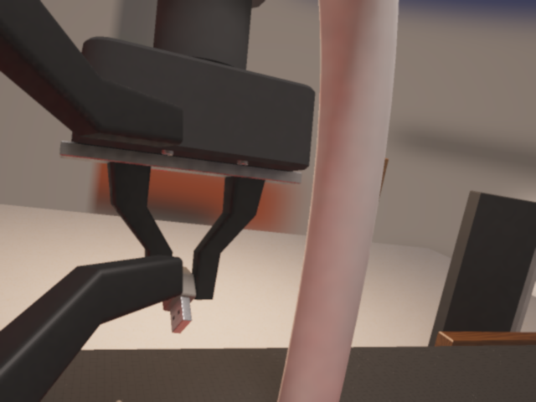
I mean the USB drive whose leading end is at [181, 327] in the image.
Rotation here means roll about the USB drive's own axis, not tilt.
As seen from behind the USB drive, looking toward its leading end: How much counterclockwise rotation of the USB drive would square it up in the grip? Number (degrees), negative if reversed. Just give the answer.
-12
